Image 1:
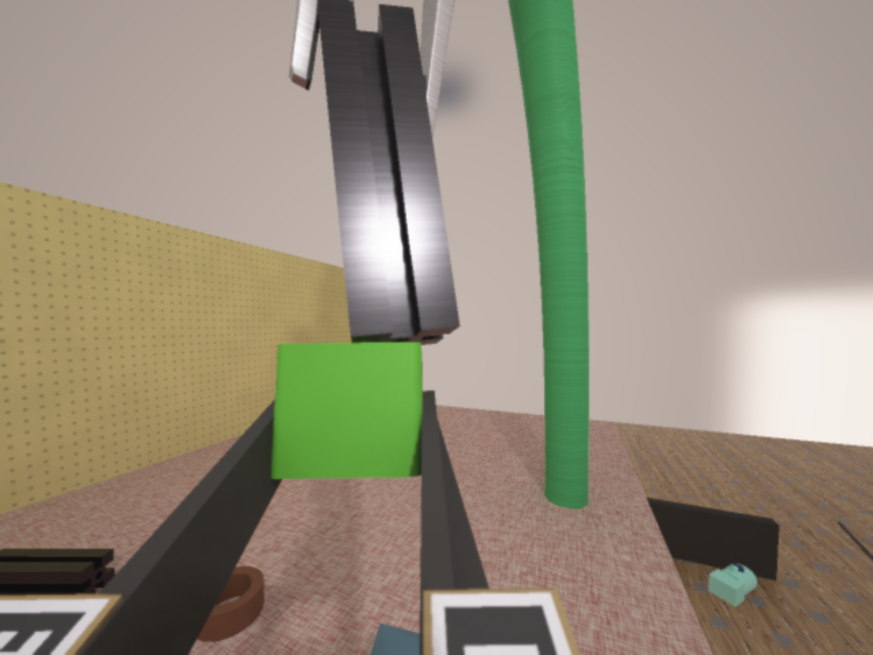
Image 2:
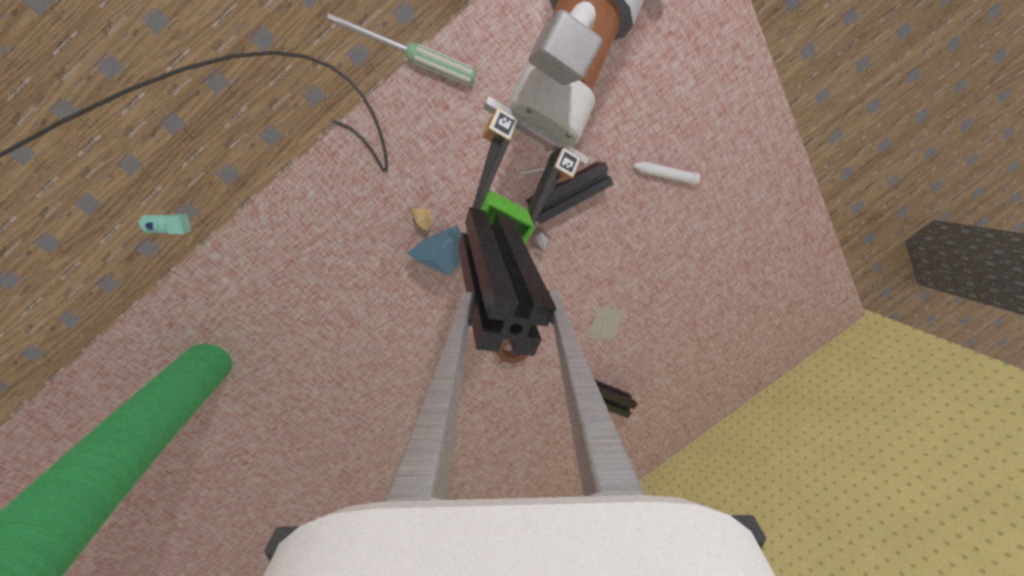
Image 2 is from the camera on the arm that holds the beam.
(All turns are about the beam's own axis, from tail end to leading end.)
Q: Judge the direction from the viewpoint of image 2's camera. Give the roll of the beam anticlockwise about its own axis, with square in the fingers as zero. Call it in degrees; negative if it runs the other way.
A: -19.9
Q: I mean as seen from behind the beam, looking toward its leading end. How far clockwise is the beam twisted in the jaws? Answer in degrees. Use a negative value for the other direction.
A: 19.9
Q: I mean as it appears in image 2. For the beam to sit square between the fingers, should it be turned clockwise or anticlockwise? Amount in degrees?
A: Anticlockwise, 19.9°
